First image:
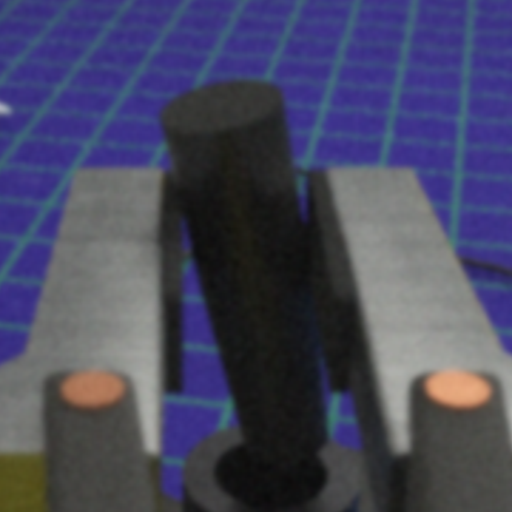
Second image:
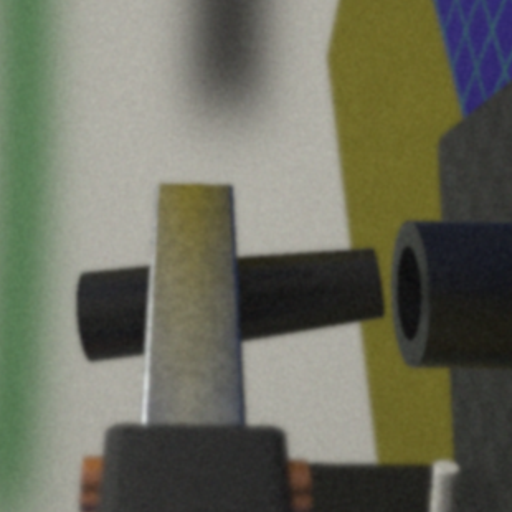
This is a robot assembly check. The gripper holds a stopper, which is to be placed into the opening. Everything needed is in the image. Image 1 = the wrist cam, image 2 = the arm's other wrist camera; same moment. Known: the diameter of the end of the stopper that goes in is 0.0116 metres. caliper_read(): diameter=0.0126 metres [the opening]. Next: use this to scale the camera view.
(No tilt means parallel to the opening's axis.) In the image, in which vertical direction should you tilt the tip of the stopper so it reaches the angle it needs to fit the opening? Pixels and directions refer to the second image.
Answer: Down
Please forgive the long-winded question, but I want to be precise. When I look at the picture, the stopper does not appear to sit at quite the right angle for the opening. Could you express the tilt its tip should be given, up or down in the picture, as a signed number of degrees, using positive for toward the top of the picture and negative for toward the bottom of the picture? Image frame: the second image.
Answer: -8°
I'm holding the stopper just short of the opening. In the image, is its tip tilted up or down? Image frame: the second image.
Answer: Up
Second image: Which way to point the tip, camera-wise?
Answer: Away from the camera.
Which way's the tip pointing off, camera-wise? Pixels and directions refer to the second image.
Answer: Toward the camera.
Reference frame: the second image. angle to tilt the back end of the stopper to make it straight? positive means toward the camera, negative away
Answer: +8°
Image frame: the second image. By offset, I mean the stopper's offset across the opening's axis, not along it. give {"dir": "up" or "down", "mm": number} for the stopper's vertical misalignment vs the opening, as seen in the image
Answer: {"dir": "up", "mm": 1}
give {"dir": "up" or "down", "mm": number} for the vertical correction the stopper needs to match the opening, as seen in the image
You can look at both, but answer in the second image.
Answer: {"dir": "down", "mm": 1}
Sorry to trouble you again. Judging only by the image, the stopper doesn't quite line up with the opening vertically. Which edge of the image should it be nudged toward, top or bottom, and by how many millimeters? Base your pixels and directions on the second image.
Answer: Bottom, 1 mm
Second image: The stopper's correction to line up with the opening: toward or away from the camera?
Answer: Away
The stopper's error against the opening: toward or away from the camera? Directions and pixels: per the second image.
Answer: Toward
